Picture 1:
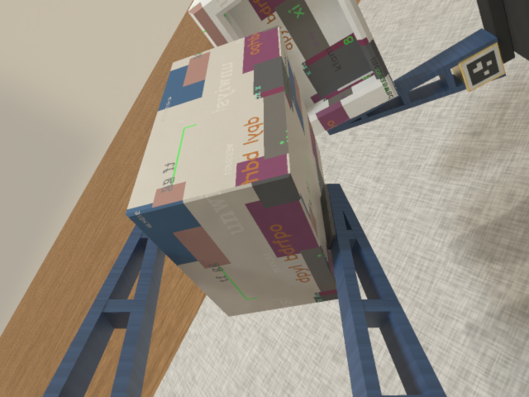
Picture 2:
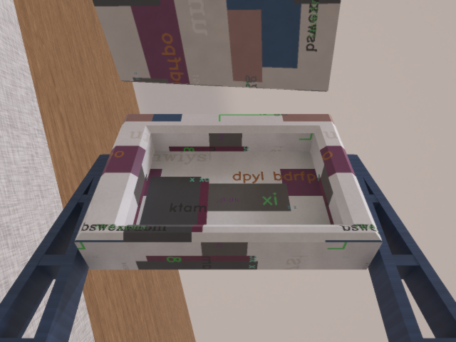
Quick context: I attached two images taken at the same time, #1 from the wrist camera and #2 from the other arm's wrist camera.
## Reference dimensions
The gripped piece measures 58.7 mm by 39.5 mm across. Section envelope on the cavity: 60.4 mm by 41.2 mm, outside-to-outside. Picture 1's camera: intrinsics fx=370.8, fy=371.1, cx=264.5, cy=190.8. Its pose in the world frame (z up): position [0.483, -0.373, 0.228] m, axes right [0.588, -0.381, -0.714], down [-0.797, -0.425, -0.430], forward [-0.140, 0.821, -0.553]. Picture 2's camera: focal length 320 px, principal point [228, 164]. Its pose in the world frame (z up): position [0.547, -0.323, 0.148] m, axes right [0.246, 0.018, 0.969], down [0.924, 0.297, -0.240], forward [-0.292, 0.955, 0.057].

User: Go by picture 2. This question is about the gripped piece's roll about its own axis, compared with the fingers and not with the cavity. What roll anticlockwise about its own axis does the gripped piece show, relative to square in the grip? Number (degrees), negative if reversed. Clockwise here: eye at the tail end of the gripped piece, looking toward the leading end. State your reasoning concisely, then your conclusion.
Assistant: Across its leading end, its midline runs from [150, 52] to [328, 57]
Square in the fingers, that would run from [167, 39] to [319, 74]
So it's rolled about 21° anticlockwise
Answer: 21
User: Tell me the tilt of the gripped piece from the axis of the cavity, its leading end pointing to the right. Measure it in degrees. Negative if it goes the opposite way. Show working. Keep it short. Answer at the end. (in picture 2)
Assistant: Leading end at [233, 54]
10 mm back along its center line: [230, 22]
If it were straight, that would be at [233, 22]
The difference has a component of 3.0 px to the left
At about 3.4 px/mm, that's 3.0 / 3.4 = 0.9 mm
Its tail end leans asin(0.9 / 10) = 5° that way, so its leading end points to the right
Answer: 5
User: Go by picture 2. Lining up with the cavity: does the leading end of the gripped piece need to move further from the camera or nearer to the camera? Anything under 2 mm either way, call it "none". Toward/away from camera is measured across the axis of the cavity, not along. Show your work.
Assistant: Picture 2: leading end at [233, 54], cavity at [233, 167]
Picture 1: leading end at [254, 110], cavity at [304, 51]
Let g be the gap along the axis, d the offset away from picture 2's camera, and s the offset to the right in picture 2
s ≈ -0.4 mm
In picture 2 it looks 35.7 mm out along the axis: 0.72 g + 0.69 d = 35.7
In picture 1 it looks -21.7 mm across the axis (right is positive): -0.91 d - 0.4 s = -21.7
Solving: g = 26.6 mm, d = 24.0 mm
Answer: Nearer
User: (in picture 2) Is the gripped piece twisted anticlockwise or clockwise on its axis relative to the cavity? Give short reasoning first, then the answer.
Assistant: Across its leading end, its midline runs from [150, 52] to [328, 57]
Matched to the cavity, that would run from [143, 62] to [325, 47]
So it's rolled about 14° clockwise
Answer: Clockwise
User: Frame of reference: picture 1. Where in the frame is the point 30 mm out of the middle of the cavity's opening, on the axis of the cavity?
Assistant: [307, 85]
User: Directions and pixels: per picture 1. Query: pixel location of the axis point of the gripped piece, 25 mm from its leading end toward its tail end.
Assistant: [253, 153]
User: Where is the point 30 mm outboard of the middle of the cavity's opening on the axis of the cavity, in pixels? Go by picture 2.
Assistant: [234, 82]
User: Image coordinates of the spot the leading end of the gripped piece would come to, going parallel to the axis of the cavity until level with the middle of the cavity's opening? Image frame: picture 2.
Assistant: [232, 123]
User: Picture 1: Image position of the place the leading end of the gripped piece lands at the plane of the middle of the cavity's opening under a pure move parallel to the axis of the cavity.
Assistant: [257, 79]
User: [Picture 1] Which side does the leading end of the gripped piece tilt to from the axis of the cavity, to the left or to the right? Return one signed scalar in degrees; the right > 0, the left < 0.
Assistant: -3
